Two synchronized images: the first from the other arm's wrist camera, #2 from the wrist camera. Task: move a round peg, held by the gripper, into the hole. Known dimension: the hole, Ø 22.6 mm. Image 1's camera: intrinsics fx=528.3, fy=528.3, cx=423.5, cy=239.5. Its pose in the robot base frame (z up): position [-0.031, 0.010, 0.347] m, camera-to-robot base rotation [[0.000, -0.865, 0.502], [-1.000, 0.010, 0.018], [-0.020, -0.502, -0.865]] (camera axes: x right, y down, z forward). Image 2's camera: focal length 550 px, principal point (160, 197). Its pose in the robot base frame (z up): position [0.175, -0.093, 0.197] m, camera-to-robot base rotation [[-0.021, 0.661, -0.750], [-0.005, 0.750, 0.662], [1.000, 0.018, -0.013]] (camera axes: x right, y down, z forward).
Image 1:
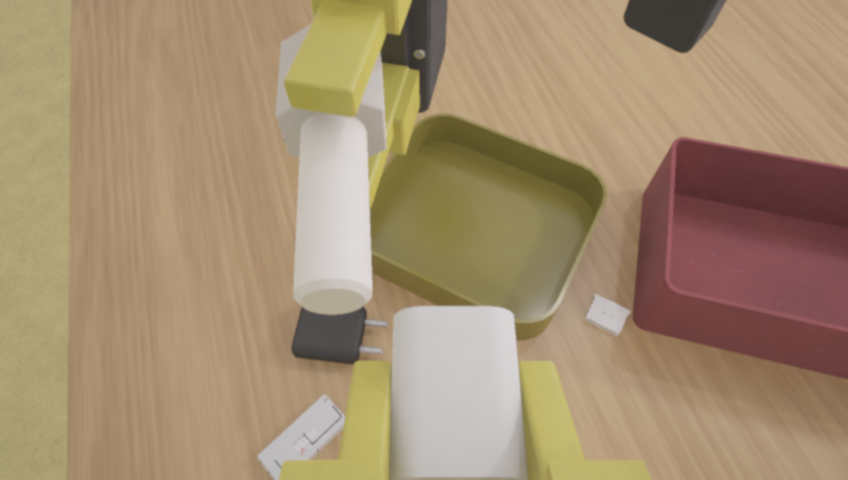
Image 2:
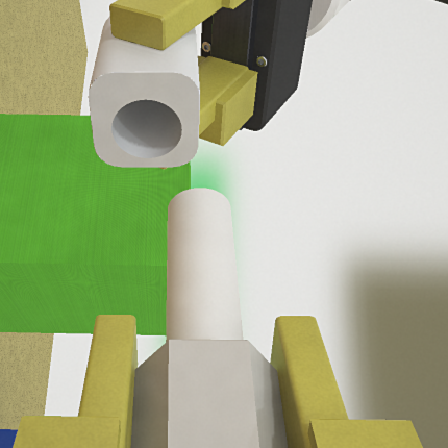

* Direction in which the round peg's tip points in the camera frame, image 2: [0.02, -0.72, 0.69]
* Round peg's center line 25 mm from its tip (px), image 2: (201, 262)
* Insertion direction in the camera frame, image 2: [0.02, -0.66, 0.75]
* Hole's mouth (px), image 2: (146, 130)

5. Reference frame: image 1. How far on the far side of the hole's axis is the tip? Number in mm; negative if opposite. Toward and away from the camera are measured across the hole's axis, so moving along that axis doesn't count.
-15.5

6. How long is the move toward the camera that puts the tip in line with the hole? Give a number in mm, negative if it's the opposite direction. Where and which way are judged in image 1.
-15.5
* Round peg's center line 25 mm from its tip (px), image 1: (333, 227)
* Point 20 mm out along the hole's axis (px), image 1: (442, 270)
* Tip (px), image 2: (198, 205)
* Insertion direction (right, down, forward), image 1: [0.00, 0.87, -0.50]
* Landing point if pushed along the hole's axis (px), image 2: (198, 204)
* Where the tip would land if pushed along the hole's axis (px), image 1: (332, 304)
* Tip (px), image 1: (333, 302)

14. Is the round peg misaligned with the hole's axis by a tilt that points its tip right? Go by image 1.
Yes
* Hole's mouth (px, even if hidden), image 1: (443, 327)
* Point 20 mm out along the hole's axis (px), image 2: (144, 169)
